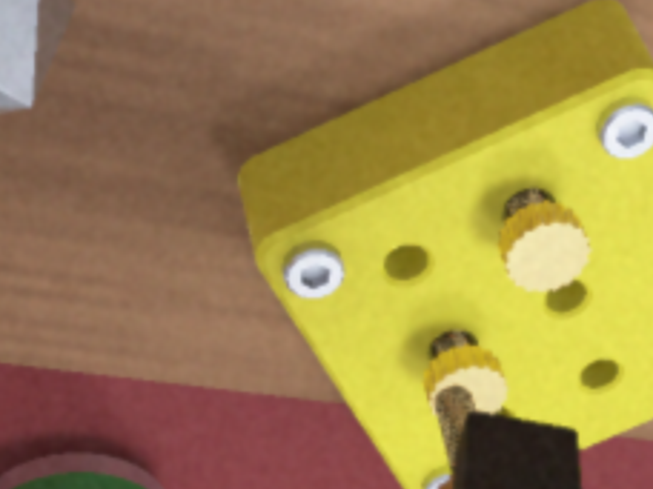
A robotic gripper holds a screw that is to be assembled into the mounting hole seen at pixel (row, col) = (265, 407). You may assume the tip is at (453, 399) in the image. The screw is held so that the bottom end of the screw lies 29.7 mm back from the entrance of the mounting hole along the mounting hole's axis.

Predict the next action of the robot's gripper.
Tilt the screw's rear end 6° away from the camera, pivoting on its tip. Move the screw 7.9 mm away from the camera. Then guide it straight in.
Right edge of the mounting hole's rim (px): (429, 258)
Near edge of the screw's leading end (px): (448, 384)
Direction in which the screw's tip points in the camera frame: [-0.19, -0.69, 0.70]
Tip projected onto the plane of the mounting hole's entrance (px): (392, 212)
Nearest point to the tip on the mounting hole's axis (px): (467, 452)
